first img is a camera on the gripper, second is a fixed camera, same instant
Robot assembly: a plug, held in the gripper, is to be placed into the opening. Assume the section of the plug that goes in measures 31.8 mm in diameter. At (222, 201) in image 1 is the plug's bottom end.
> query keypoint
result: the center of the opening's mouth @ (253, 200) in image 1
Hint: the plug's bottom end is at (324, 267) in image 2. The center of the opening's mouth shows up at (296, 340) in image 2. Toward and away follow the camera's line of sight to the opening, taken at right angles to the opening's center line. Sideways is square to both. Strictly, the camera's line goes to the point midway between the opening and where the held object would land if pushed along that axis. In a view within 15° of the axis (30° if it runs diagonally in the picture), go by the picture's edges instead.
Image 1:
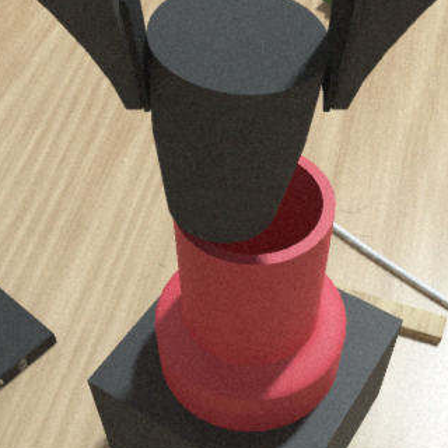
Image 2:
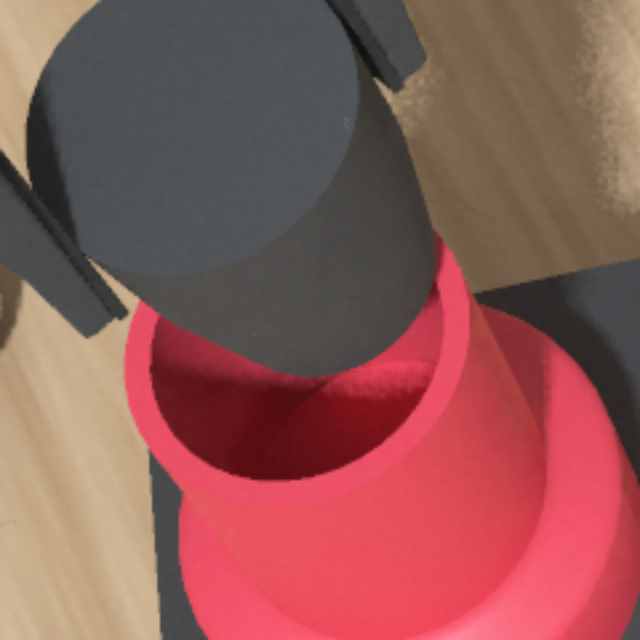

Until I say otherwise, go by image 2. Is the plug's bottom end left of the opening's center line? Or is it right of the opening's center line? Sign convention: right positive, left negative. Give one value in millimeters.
6.6
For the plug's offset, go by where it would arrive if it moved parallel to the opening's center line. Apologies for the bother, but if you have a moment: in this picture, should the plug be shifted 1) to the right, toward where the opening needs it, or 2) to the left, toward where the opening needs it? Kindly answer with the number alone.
2
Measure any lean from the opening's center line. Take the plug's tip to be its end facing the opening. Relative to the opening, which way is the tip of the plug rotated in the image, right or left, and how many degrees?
Right, 5 degrees
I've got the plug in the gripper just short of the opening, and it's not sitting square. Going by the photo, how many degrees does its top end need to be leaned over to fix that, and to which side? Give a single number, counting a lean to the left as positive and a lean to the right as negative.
-5°
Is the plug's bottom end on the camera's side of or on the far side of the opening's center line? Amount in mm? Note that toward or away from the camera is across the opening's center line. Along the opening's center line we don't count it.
4.4 mm to the far side
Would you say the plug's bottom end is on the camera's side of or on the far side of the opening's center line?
far side
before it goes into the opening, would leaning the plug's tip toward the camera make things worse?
no
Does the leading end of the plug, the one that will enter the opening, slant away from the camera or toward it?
away
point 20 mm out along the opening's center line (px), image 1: (255, 135)
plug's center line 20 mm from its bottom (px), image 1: (229, 133)
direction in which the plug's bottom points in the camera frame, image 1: [-0.09, 0.60, 0.80]
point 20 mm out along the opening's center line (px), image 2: (247, 262)
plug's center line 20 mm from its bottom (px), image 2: (266, 200)
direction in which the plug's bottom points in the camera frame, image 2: [0.13, 0.44, 0.89]
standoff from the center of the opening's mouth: 3.0 mm
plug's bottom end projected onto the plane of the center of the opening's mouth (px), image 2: (331, 279)
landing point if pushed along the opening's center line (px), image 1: (222, 210)
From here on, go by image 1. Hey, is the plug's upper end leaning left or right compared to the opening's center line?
right
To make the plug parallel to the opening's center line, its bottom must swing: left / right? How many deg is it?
5 degrees right
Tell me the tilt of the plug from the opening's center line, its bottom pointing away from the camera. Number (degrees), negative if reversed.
-2
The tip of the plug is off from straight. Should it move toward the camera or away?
away
